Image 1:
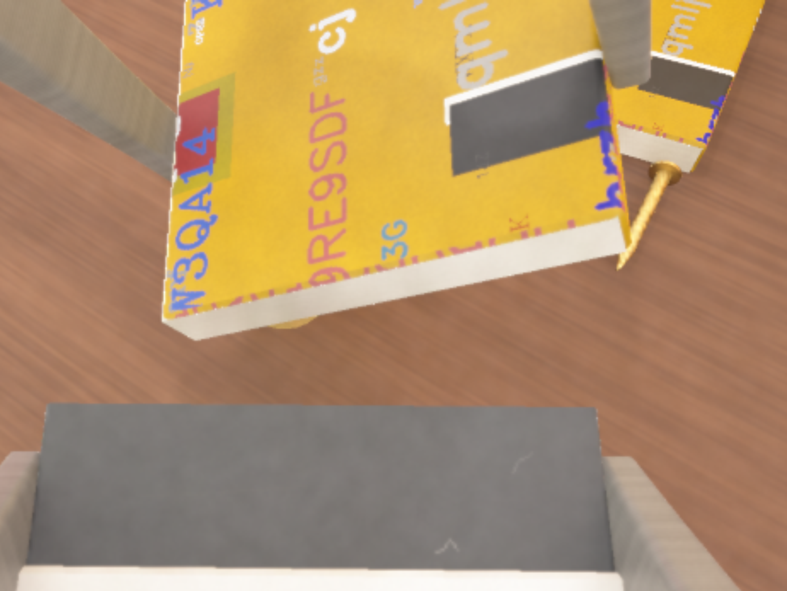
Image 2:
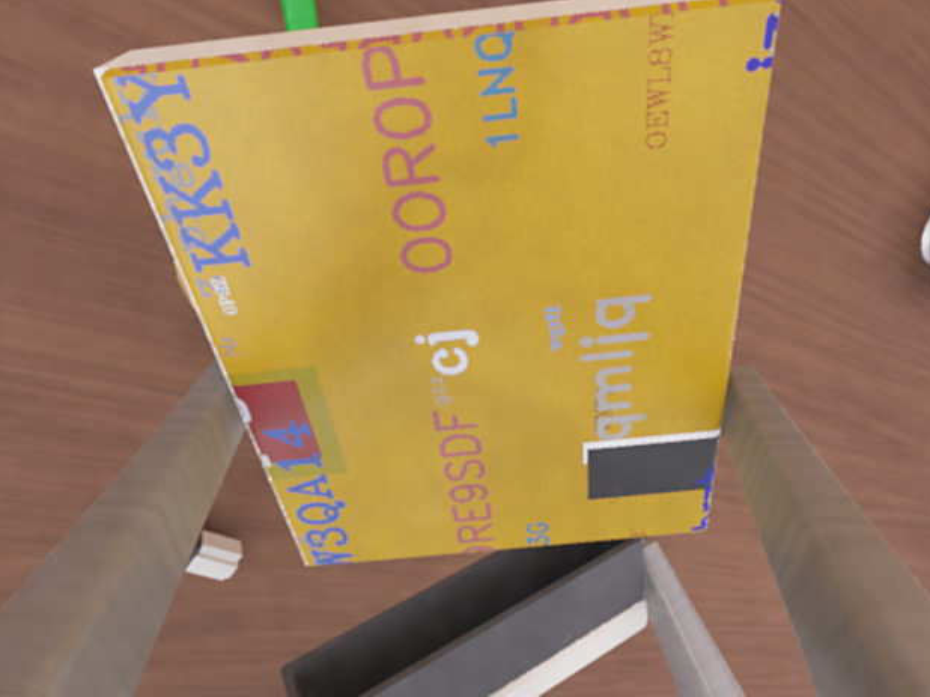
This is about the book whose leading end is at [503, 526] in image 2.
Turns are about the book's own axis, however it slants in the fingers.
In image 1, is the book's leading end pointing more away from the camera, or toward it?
Toward
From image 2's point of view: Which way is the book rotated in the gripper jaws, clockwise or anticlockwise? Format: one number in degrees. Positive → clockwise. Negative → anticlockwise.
-2
